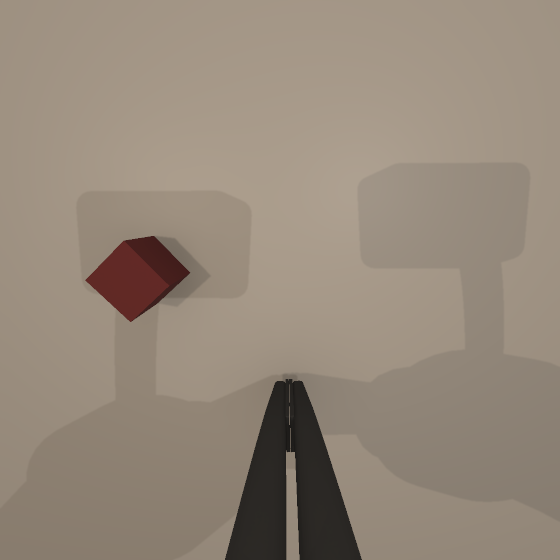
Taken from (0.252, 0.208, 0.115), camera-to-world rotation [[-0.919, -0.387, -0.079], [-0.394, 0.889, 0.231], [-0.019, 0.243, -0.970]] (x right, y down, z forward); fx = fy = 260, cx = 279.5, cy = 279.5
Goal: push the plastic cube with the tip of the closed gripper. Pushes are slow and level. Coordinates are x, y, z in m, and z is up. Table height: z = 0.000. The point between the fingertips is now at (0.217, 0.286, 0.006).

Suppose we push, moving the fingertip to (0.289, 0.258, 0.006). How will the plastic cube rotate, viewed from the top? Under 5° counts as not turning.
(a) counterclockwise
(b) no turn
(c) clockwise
b

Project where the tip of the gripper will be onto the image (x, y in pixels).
(164, 286)
